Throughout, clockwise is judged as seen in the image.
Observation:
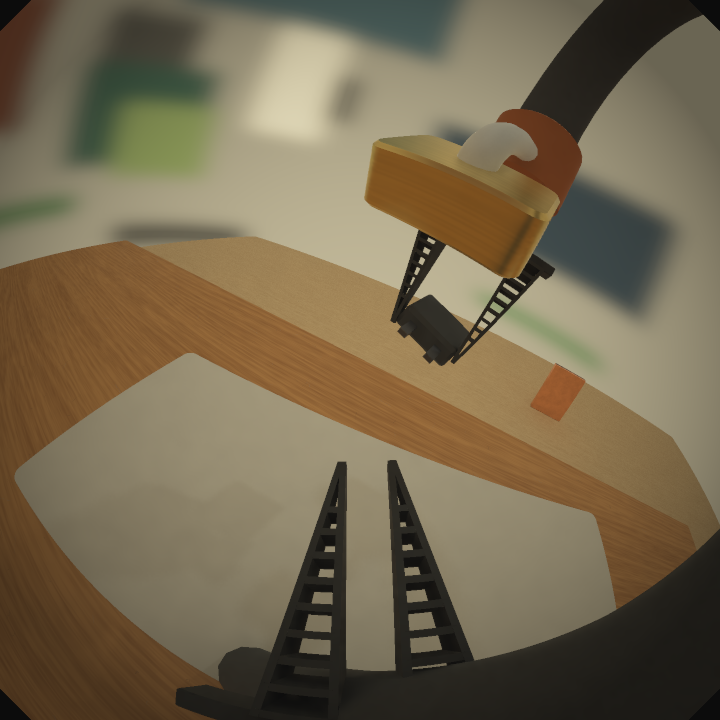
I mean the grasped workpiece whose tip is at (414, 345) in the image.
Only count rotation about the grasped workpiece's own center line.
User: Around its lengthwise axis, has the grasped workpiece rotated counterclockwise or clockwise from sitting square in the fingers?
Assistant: Clockwise
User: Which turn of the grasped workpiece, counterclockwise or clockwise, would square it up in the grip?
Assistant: Counterclockwise
